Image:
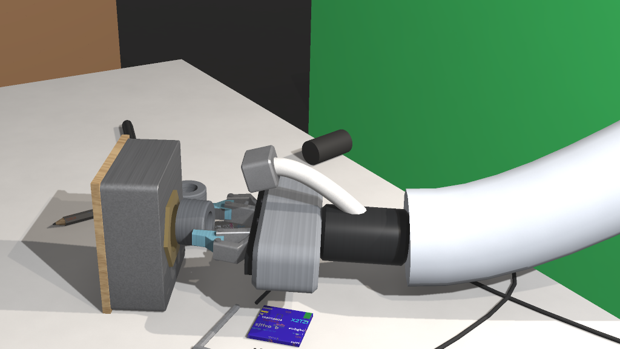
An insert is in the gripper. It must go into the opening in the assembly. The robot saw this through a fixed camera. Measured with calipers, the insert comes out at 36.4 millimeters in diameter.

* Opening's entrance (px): (174, 228)
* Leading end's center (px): (182, 221)
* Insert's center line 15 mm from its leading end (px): (200, 223)
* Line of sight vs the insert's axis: 73.7°
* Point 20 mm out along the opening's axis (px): (200, 229)
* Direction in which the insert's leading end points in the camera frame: [-0.99, -0.09, 0.14]
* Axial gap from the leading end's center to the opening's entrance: 0.41 cm
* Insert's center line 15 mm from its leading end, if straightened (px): (201, 221)
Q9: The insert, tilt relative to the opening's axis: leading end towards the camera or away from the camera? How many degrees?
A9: 6.5° away
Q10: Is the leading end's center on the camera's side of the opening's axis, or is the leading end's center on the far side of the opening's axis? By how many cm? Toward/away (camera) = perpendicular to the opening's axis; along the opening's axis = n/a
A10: Hard to tell from this view: somewhere between 0.40 cm to the far side and 2.20 cm to the far side. A closer look or another angle would help.
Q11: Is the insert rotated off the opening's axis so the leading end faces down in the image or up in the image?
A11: Up
